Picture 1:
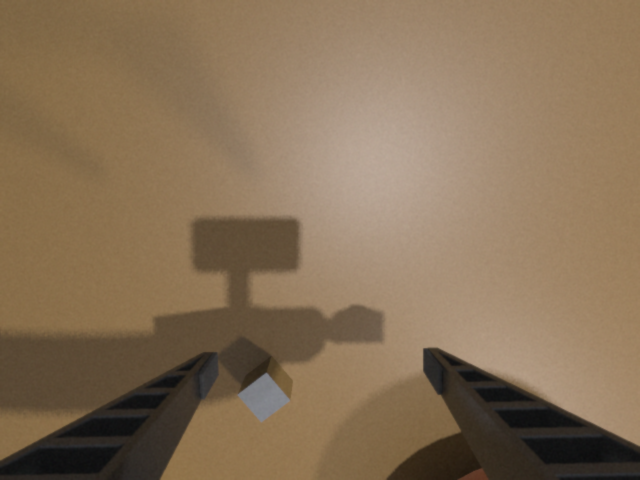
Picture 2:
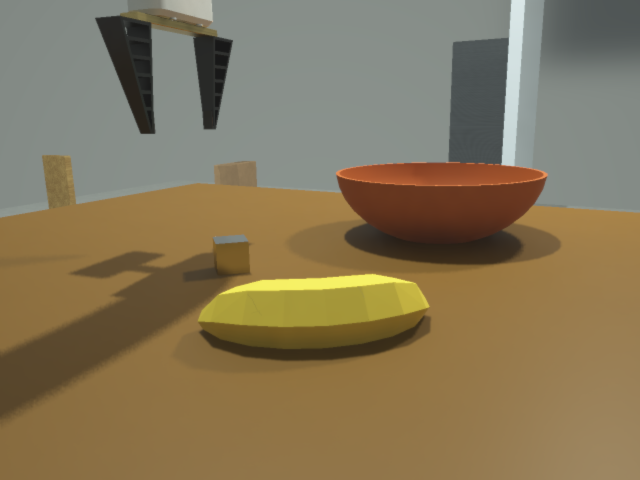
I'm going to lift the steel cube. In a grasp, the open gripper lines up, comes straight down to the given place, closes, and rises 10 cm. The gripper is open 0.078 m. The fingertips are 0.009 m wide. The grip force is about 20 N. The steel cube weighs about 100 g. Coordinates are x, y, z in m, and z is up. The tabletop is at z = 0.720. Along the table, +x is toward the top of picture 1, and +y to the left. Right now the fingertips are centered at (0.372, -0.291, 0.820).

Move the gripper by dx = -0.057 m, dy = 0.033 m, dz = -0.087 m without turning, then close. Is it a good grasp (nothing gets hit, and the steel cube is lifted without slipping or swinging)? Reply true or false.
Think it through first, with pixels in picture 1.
Open fingertips: (209, 383) and (328, 381)
Their height above the table: 0.013 m
Way in: clear.
The fingers overlap it by 0.010 m from their tips.
Width at the pads: 0.030 m
Once gripped, the pads press on it about 15° from head-on.
Weight: about 100 g
Center of mass: (266, 387), 0.004 m horizontally from the middle of where it's gripped
The pads can hold that.
Answer: true
